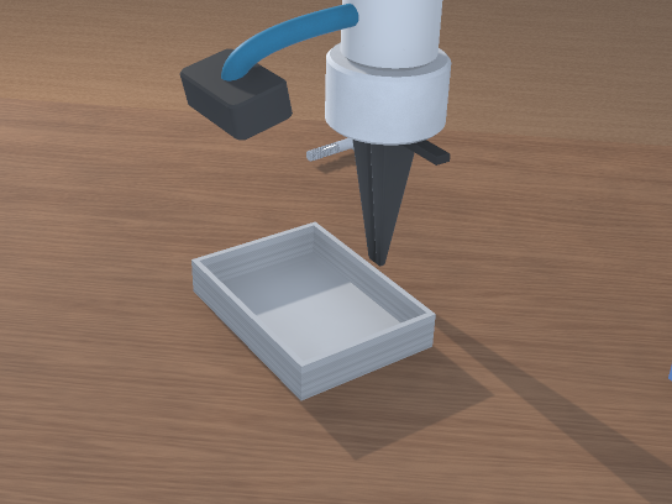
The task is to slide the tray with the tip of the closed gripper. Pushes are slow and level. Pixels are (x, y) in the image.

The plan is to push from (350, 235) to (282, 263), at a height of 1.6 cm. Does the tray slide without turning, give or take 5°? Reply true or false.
false

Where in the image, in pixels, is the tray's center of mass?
(308, 308)
